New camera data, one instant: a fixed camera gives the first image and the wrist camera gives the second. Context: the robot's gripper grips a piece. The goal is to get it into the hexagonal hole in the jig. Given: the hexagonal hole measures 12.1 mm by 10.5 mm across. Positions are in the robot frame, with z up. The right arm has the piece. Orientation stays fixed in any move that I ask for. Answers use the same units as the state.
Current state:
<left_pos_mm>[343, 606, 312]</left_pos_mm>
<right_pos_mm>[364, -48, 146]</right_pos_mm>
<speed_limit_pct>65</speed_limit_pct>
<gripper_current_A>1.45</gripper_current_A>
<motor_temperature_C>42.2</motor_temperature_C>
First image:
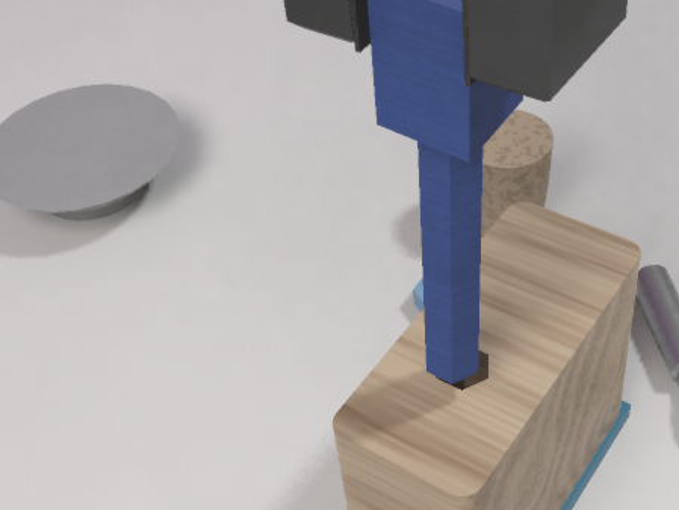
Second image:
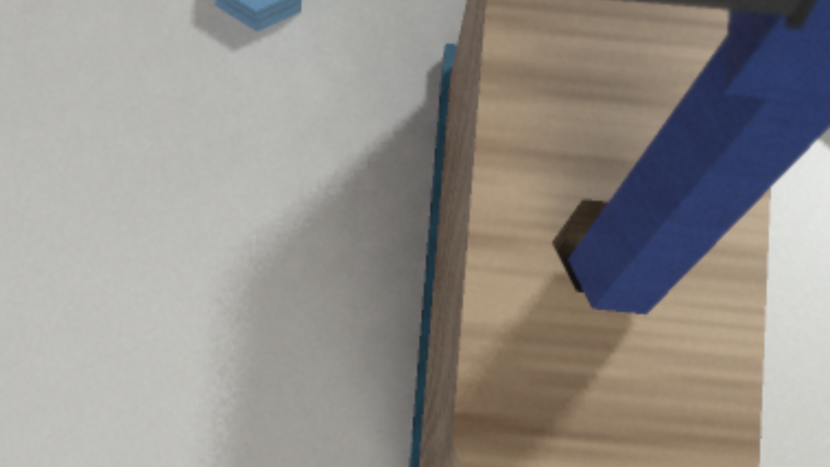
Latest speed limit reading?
65%
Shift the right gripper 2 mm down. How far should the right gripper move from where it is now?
[0, 0, -2]
